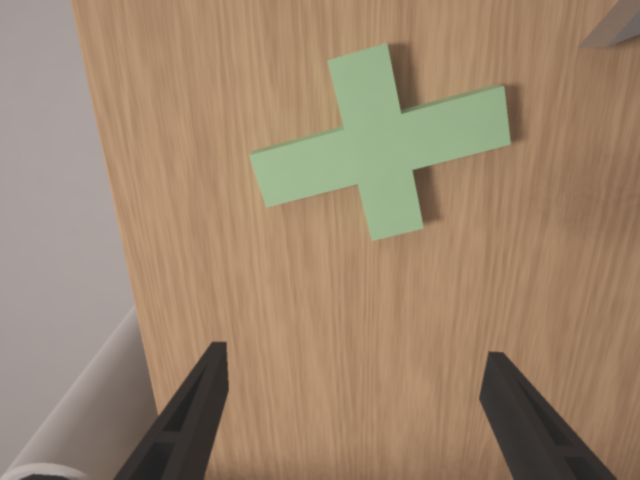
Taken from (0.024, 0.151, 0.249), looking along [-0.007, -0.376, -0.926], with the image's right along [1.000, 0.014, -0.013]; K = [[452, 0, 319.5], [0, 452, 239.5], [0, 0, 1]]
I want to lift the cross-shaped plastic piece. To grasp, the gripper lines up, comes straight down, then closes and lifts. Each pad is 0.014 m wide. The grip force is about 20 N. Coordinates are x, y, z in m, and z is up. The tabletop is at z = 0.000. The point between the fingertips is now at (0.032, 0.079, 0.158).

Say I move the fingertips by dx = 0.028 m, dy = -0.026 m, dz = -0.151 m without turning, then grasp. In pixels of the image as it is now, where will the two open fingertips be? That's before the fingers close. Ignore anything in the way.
(331, 238) and (440, 241)

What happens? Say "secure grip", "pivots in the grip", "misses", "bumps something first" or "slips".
slips

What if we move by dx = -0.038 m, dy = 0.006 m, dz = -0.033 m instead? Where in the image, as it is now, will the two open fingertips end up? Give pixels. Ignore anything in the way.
(124, 279) and (327, 287)

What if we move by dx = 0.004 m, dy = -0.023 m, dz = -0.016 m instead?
(257, 397) and (468, 405)
